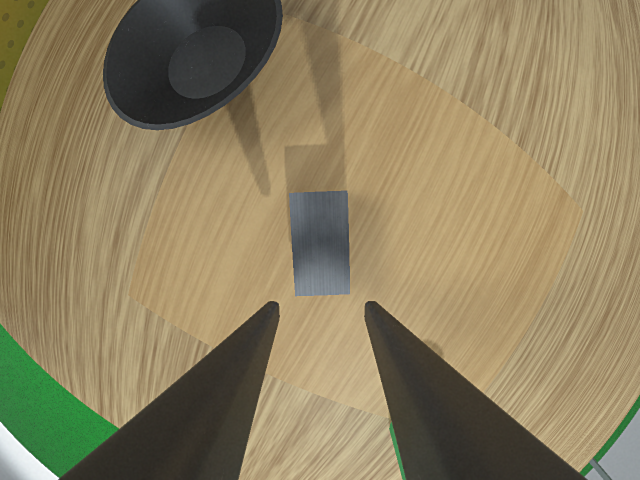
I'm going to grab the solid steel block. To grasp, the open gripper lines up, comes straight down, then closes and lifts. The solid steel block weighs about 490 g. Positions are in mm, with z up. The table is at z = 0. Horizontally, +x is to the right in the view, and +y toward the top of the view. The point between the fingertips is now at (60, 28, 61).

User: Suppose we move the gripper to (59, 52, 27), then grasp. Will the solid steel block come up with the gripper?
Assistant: Yes.

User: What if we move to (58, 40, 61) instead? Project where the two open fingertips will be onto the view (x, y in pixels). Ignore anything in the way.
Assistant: (274, 287) and (362, 287)

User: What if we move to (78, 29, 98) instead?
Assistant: (314, 347) and (424, 342)

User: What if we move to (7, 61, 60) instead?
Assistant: (177, 243) and (255, 243)

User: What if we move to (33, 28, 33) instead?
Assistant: (243, 290) and (312, 291)

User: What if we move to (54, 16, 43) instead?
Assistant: (274, 316) and (348, 316)
